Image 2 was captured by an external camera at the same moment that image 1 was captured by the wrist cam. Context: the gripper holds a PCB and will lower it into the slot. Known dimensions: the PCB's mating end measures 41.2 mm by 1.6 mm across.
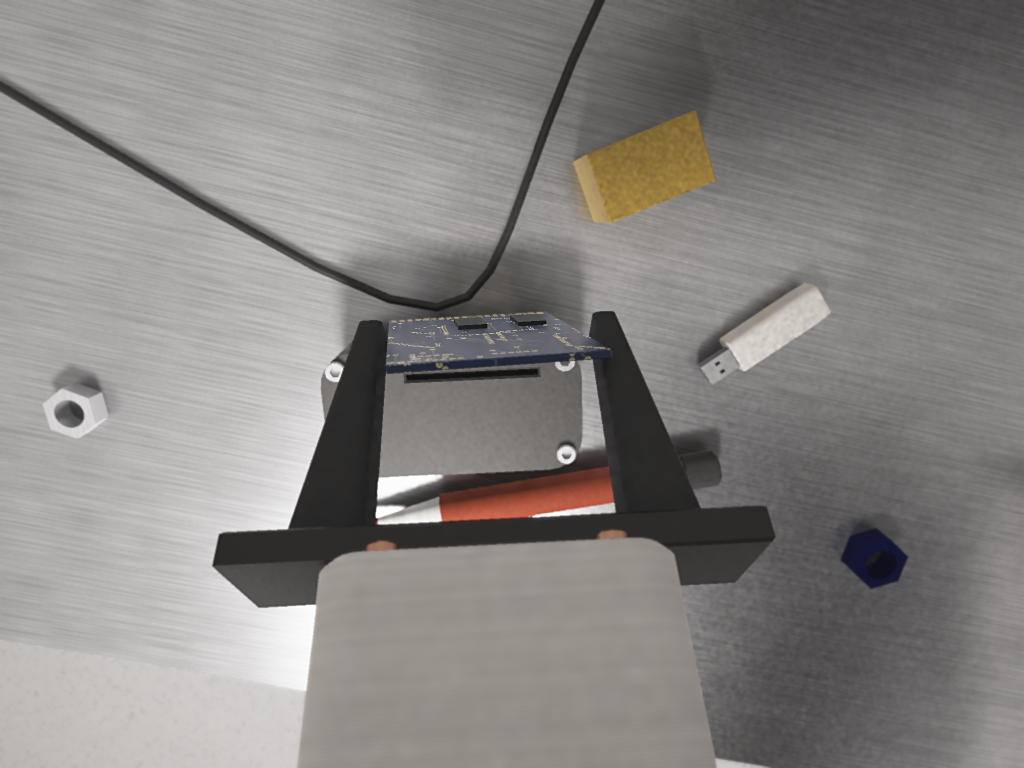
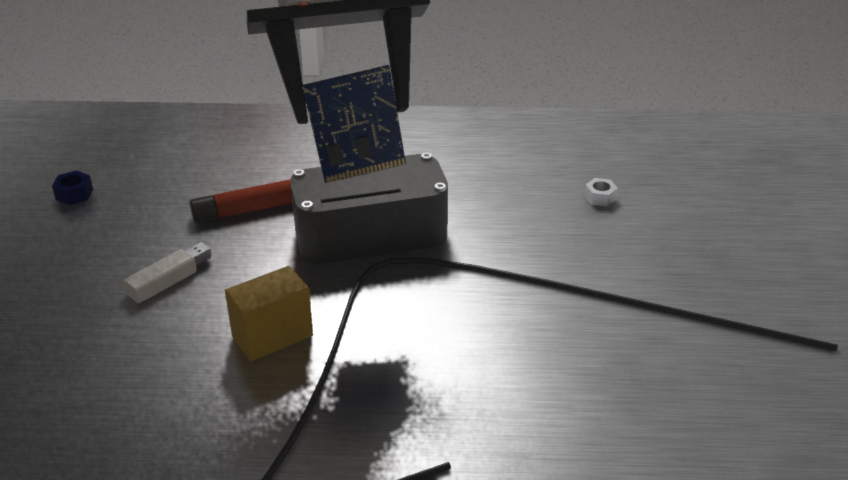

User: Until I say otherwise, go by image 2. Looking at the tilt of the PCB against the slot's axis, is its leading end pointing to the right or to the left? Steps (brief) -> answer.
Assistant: Leading end at (365, 173)
50 mm back along its center line: (347, 86)
If it were straight, that would be at (361, 83)
The difference has a component of 13.5 px to the left
At about 2.16 px/mm, that's 13.5 / 2.16 = 6.2 mm
Its rear end leans asin(6.2 / 50) = 7° that way, so its leading end points to the right
Answer: Right

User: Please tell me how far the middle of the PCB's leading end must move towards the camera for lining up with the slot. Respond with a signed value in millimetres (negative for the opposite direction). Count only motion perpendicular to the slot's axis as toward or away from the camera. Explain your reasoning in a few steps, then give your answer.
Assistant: Image 2: leading end at (365, 173), slot at (361, 195)
Image 1: leading end at (469, 319), slot at (472, 375)
Let g be the gap along the axis, d the offset away from image 2's camera, and s the offset to the right in image 2
s ≈ 2.8 mm
In image 2 it looks 11.1 mm out along the axis: 0.82 g + 0.57 d = 11.1
In image 1 it looks -14.6 mm out along the axis: 0.24 g + 0.97 d - 0.04 s = -14.6
Solving: g = 28.9 mm, d = -22.1 mm
Answer: -22.1

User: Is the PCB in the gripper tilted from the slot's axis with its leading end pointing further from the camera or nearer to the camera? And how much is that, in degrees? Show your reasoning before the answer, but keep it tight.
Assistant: If it were straight, the PCB would be seen about 57° from end-on
It's seen about 55° from end-on
Its rear end leans 57 - 55 = 2° nearer to the camera, so its leading end points further from the camera
Answer: 2° further
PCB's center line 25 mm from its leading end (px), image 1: (480, 334)
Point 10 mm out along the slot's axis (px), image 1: (471, 383)
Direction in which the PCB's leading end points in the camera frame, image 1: [-0.17, -0.23, 0.96]
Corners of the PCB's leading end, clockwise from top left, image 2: (324, 182), (405, 162), (405, 164), (325, 183)
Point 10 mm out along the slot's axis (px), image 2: (360, 180)
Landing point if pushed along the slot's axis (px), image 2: (367, 220)
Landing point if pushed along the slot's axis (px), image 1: (471, 304)
